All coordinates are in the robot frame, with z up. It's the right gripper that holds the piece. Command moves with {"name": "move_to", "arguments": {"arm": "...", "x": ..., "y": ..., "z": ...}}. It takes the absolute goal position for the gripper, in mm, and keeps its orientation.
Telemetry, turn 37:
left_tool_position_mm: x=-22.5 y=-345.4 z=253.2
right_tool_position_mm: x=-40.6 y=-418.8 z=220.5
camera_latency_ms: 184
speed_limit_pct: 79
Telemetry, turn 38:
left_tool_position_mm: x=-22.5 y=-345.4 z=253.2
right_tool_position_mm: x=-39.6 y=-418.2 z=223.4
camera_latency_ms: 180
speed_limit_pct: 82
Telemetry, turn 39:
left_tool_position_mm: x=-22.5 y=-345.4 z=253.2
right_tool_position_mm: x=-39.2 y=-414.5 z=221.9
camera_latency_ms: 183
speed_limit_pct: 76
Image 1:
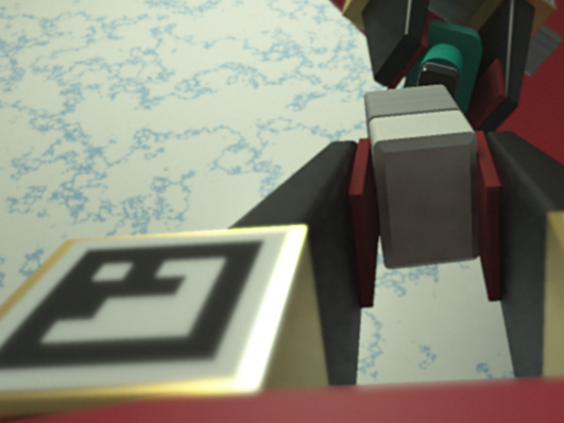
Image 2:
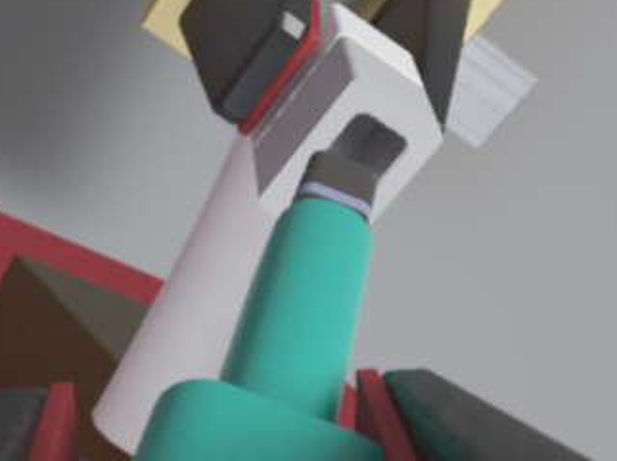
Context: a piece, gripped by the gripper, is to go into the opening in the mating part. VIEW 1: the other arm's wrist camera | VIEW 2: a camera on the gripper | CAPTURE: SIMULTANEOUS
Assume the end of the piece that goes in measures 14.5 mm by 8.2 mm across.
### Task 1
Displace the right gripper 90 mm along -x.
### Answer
{"name": "move_to", "arguments": {"arm": "right", "x": -129.2, "y": -414.5, "z": 221.9}}

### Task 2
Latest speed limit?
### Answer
76%
